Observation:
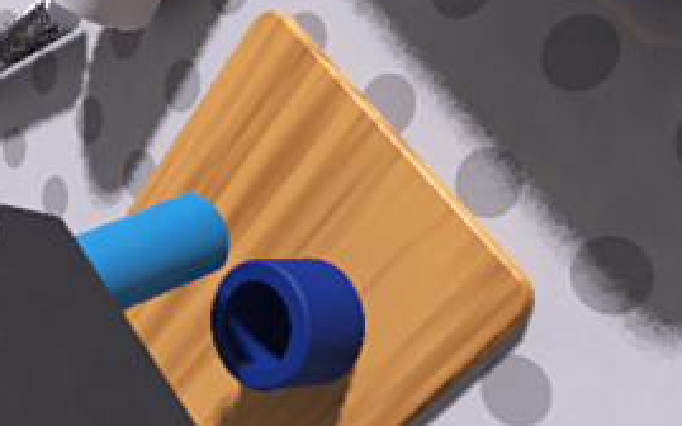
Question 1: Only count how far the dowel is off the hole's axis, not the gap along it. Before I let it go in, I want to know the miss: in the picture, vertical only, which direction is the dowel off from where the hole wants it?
Up
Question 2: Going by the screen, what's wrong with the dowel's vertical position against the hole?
It's high
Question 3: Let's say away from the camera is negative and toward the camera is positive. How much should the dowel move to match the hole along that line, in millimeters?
+0.8 mm
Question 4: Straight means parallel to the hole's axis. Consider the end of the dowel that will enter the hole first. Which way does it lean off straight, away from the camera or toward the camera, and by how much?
Toward the camera, 11°
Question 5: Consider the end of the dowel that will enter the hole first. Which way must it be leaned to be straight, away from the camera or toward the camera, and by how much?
Away from the camera, 11°
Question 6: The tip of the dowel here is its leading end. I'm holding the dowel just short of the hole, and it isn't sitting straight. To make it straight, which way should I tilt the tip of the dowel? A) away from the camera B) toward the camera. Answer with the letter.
A
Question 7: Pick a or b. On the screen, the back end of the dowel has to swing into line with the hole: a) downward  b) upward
b
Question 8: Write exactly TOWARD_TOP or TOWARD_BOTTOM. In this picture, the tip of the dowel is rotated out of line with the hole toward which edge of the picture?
TOWARD_TOP
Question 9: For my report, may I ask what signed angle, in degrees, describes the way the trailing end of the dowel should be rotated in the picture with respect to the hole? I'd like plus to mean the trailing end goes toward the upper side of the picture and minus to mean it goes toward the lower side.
+18°
